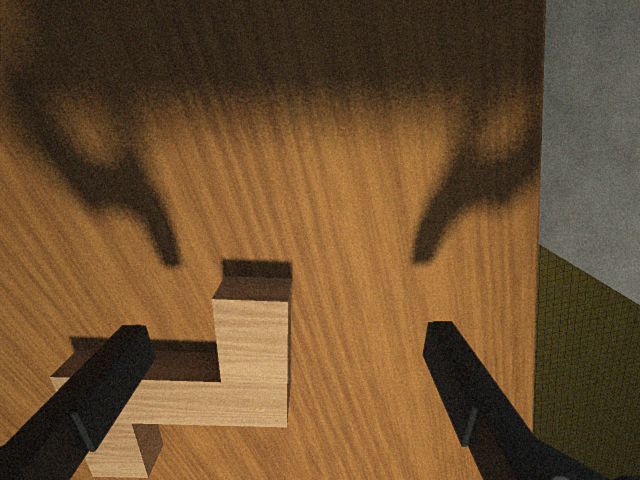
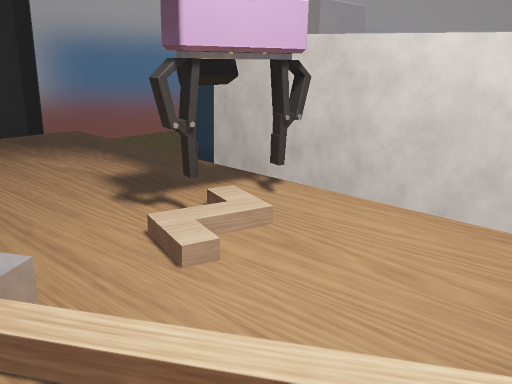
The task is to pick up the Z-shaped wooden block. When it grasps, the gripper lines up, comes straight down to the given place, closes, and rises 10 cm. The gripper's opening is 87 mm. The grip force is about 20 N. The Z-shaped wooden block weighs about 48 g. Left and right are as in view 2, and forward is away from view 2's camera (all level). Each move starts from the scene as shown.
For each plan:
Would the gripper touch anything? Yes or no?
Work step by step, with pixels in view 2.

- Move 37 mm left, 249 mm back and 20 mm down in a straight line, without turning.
Path of the gripper's tip: [236, 169] to [126, 352]
Height above the table: 32 mm to 12 mm
After 197 mm, a finger hits the hammer at [70, 309].
Answer: Yes

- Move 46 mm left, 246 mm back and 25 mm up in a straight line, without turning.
Path of the gripper's tip: [236, 169] to [99, 253]
Height above the table: 32 mm to 57 mm
Nothing is in the way.
Answer: No

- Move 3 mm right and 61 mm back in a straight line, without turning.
Path of the gripper's tip: [236, 169] to [237, 187]
Height above the table: 32 mm to 32 mm
Nothing is in the way.
Answer: No

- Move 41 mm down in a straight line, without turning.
Path of the gripper's tip: [236, 169] to [236, 210]
Height above the table: 32 mm to -9 mm
After 32 mm, a finger hits the table at [269, 193].
Answer: Yes

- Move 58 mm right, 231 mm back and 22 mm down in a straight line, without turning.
Path of the gripper's tip: [236, 169] to [340, 337]
Height above the table: 32 mm to 10 mm
After 222 mm, a finger hits the hammer at [248, 337].
Answer: Yes
